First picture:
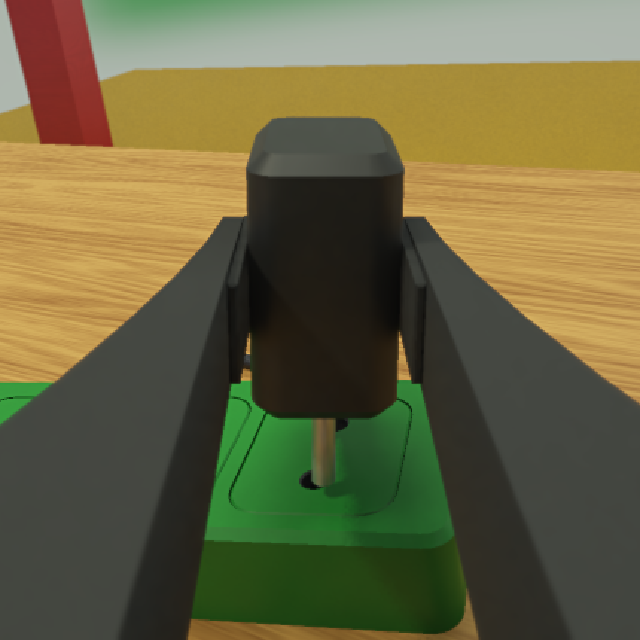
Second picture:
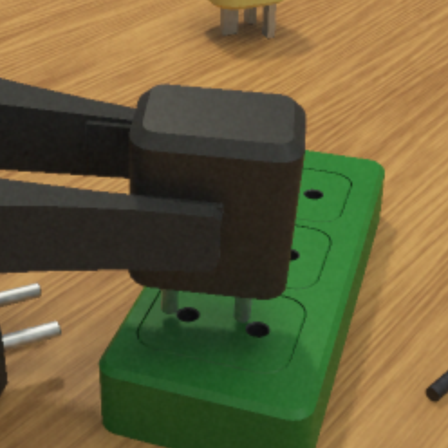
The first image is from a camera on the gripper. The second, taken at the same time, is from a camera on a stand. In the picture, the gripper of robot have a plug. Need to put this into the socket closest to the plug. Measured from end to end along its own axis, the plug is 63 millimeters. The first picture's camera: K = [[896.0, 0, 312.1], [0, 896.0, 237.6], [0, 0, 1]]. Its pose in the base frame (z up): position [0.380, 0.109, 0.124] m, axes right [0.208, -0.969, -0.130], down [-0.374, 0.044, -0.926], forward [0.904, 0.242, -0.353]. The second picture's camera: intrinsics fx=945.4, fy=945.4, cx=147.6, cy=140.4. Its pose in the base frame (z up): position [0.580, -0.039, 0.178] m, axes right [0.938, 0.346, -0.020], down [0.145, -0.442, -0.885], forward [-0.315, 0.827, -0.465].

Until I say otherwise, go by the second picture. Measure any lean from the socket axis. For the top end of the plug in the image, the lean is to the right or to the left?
right
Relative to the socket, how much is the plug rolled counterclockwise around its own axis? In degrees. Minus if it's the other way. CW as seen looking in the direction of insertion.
12
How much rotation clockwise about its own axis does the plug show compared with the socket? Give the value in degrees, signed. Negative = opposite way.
-12
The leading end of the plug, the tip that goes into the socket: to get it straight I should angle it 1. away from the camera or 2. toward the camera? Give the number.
2
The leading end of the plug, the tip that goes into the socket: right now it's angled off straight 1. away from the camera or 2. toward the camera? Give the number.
1
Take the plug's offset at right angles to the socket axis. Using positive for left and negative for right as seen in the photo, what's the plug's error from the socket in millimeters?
+4.5 mm
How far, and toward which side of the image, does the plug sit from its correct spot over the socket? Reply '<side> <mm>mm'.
left 4.5mm
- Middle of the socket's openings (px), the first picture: (325, 449)
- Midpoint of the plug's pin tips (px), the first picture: (322, 454)
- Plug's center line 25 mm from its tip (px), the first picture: (323, 336)
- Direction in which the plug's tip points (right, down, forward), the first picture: [0.00, 0.95, 0.30]
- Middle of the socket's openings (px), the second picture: (222, 321)
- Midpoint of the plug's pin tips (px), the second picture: (205, 313)
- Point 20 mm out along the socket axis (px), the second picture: (223, 258)
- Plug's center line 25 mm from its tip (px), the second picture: (210, 241)
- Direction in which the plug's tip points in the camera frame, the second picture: [-0.02, 0.81, 0.58]
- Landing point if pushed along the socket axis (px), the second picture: (205, 320)
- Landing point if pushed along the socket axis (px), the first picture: (324, 463)
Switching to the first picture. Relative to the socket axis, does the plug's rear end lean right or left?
Right
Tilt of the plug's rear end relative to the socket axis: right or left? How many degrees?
8° right
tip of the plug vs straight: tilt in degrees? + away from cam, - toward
-3°
